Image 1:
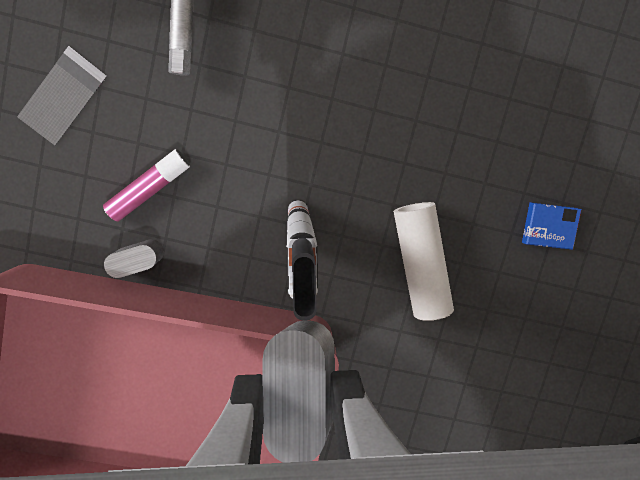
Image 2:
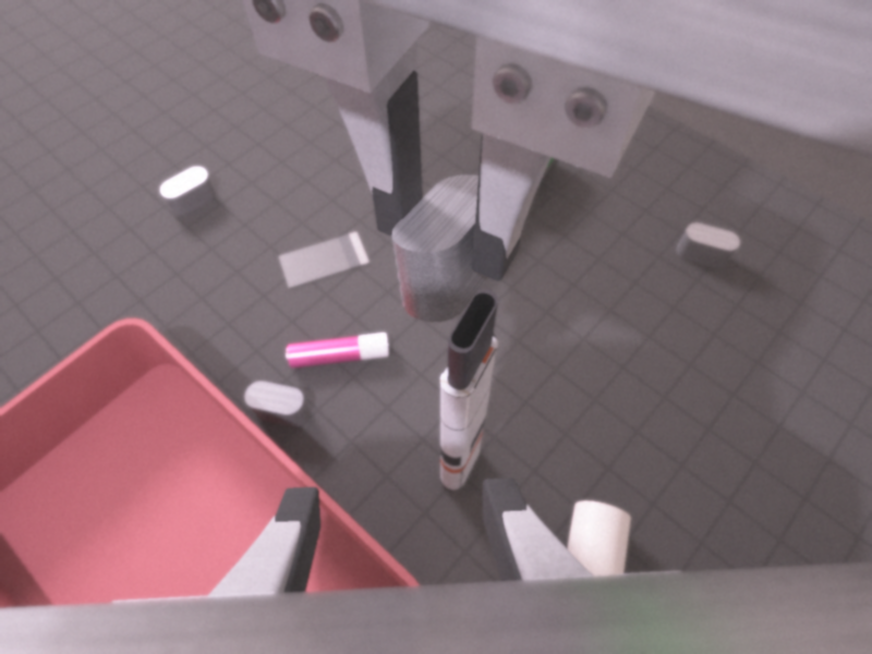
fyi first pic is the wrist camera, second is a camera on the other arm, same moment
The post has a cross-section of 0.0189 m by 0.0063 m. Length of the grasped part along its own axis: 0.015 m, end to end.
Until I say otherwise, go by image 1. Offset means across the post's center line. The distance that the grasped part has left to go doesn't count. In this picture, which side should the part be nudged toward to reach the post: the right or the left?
It should be nudged toward the right.
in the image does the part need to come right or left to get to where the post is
right
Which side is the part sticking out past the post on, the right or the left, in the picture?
left
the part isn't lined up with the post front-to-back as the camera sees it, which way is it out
back, away from the camera
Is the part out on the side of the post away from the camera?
Yes
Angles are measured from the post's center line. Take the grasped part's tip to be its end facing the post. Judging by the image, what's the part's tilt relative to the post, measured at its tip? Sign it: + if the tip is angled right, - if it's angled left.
10.7°
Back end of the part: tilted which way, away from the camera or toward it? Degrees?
Toward the camera, 13.4°
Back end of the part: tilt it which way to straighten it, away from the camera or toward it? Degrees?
Away from the camera, 13.4°
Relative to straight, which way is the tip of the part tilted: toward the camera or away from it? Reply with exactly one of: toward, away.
away
